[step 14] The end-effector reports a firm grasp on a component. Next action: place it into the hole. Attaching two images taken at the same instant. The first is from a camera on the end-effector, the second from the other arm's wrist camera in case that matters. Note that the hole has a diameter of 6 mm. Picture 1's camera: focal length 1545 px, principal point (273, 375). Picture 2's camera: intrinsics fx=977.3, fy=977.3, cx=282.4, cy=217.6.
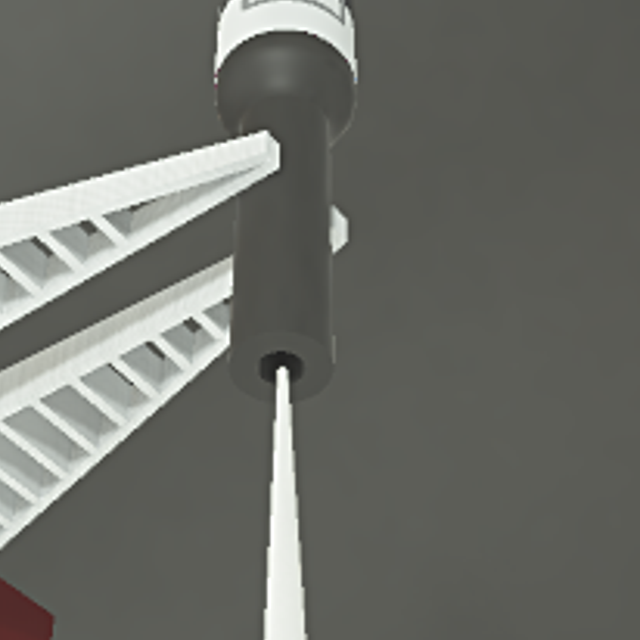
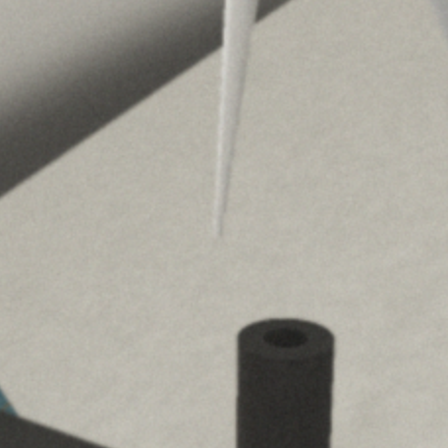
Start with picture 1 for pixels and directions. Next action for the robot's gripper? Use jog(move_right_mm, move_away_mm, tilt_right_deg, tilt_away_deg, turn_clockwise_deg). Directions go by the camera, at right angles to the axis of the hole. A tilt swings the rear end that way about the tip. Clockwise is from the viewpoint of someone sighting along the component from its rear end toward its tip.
jog(-0.2, 11.7, -1, -6, 0)
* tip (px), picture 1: (282, 370)
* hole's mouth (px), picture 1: (281, 368)
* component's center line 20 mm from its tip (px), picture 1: (284, 522)
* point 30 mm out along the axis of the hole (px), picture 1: (278, 566)
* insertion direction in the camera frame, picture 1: [0.01, -0.73, 0.68]
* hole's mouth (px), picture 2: (285, 337)
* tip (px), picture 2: (217, 237)
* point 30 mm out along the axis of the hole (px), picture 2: (290, 113)
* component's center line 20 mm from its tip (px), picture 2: (232, 92)
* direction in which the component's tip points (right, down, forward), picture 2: [-0.12, 0.93, 0.35]
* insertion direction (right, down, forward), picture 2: [-0.02, 0.95, 0.31]
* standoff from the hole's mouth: 11 mm
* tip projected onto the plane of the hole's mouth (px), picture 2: (217, 315)
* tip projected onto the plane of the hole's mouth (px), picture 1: (283, 300)
